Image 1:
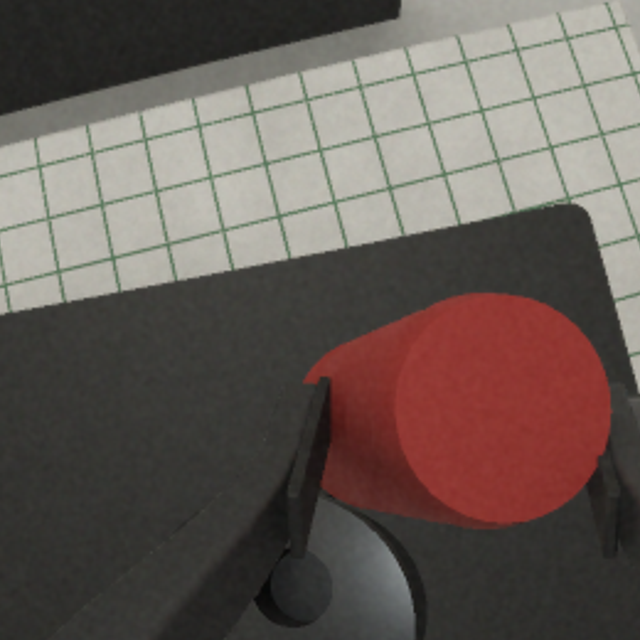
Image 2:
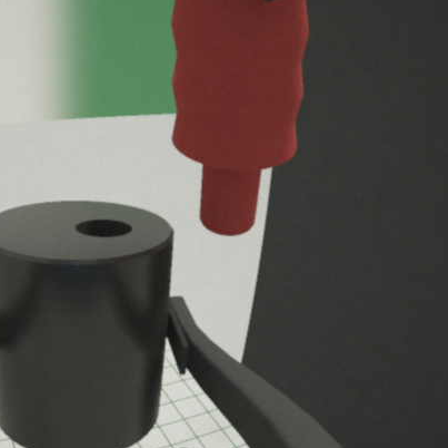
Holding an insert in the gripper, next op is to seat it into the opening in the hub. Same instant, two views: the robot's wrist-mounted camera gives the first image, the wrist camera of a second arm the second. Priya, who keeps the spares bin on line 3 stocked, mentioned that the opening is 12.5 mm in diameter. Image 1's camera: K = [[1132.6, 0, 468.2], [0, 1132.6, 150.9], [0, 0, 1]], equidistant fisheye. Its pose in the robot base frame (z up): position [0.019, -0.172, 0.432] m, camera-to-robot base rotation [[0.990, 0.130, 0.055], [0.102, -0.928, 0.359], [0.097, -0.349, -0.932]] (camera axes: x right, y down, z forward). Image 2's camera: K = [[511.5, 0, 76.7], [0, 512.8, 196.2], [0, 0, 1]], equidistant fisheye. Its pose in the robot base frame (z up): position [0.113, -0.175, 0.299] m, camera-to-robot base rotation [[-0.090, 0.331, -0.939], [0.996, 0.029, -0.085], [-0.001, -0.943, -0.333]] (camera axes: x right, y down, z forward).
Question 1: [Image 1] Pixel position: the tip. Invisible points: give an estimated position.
[349, 426]
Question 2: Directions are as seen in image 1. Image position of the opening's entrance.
[292, 587]
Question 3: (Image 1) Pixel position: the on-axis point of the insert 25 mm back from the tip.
[392, 421]
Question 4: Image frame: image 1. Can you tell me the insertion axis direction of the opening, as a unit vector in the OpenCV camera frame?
[-0.01, 0.35, 0.93]
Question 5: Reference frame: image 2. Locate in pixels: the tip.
[227, 219]
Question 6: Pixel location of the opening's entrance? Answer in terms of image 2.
[103, 227]
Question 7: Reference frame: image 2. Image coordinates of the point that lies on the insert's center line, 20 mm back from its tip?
[234, 131]
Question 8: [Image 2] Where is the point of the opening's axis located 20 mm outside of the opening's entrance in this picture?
[105, 136]
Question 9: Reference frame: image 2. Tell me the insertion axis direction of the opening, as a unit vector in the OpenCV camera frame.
[0.00, 0.97, 0.25]
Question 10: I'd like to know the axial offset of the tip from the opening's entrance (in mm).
4.4
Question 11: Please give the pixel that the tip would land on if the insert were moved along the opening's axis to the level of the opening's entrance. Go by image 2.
[225, 240]
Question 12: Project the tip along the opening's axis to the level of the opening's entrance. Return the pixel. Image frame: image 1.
[352, 429]
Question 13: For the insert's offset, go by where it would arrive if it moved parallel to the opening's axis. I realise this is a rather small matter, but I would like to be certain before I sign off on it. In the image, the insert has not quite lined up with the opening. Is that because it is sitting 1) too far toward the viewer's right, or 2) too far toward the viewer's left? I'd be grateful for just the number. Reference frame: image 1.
1
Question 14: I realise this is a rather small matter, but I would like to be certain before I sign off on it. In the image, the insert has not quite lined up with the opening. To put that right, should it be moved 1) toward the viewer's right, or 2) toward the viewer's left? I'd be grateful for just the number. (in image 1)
2
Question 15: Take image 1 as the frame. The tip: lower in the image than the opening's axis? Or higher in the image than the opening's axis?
higher
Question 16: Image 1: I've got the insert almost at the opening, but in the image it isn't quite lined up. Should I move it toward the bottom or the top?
bottom
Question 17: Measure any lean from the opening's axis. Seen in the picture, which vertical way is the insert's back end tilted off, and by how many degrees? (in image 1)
Down, 5°
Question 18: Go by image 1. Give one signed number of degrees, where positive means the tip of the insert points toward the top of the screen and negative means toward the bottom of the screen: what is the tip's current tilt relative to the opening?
5
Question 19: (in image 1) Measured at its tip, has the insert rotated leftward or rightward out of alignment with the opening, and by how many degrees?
Leftward, 18°
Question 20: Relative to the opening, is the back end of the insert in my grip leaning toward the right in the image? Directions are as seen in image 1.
Yes
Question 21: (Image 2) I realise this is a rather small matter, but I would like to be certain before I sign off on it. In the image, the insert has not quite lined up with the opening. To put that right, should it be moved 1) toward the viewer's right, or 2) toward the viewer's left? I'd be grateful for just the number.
2
